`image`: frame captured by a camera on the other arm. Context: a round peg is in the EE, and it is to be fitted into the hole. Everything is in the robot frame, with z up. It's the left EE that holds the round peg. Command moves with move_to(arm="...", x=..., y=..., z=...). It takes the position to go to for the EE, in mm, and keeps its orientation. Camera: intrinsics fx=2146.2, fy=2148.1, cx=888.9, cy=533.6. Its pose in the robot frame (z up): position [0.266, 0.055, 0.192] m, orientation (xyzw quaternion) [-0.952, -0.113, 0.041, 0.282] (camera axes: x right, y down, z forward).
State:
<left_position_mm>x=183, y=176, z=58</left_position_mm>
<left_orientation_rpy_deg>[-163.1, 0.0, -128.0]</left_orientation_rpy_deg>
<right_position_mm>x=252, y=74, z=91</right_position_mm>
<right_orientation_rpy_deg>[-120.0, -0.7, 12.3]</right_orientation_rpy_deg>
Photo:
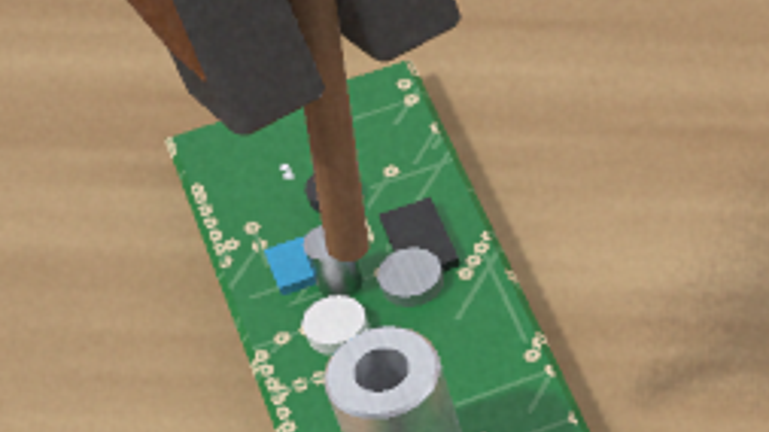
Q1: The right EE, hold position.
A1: move_to(arm="right", x=252, y=74, z=91)
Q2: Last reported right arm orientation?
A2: [-120.0, -0.7, 12.3]
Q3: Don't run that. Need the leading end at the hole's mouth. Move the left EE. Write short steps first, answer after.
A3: Now at x=183, y=176, z=58
Move by x=1, y=-3, z=-14
x: 183 + 1 = 184
y: 176 - 3 = 173
z: 58 - 14 = 44
So: move_to(arm="left", x=184, y=173, z=44)
